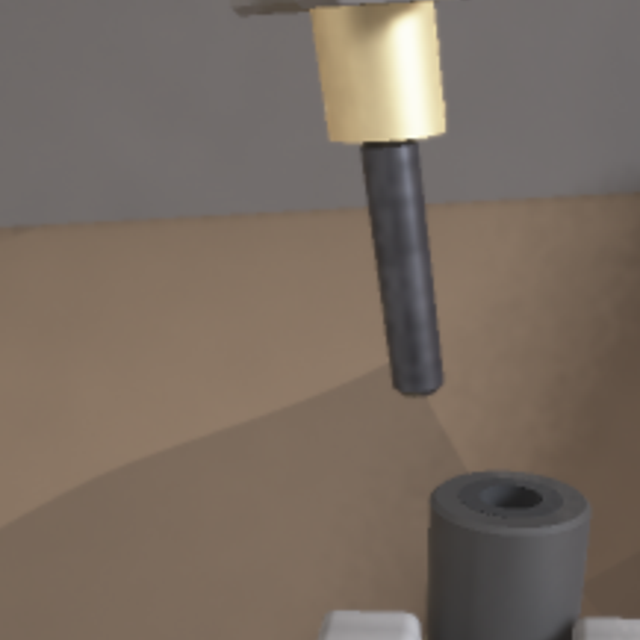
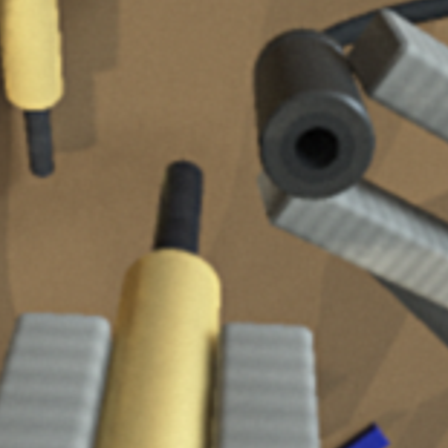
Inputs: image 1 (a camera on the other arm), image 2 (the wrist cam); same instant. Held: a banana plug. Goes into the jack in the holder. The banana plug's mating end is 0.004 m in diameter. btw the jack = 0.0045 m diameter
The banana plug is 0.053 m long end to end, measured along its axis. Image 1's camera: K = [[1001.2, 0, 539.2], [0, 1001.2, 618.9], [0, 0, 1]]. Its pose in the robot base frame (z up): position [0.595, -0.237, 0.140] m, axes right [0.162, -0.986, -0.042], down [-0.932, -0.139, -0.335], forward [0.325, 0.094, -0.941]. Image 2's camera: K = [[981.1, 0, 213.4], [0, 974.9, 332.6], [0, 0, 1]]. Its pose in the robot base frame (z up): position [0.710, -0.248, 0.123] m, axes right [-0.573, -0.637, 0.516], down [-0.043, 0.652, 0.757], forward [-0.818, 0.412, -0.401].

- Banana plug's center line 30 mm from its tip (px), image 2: (159, 391)
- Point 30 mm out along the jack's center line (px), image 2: (351, 301)
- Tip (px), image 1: (419, 391)
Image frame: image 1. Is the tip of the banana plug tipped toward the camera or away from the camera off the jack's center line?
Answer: Away
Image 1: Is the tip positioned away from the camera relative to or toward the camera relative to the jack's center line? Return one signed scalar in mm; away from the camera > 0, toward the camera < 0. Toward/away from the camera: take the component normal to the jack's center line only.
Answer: 10.9
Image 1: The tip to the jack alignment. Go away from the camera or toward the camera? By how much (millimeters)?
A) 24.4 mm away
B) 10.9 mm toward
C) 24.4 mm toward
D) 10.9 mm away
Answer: B
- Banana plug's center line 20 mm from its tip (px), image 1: (383, 102)
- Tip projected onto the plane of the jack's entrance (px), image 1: (418, 441)
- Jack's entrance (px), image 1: (511, 497)
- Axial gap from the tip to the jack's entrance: 4.1 mm
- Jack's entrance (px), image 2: (317, 148)
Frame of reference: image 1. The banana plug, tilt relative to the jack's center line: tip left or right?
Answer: Right
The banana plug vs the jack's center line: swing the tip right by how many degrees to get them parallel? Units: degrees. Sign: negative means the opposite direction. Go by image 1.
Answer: -8
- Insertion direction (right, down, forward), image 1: [-0.08, 0.88, 0.47]
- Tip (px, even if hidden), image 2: (183, 175)
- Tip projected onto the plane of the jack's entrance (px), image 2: (185, 159)
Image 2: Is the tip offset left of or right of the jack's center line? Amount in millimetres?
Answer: Left, 13.0 mm
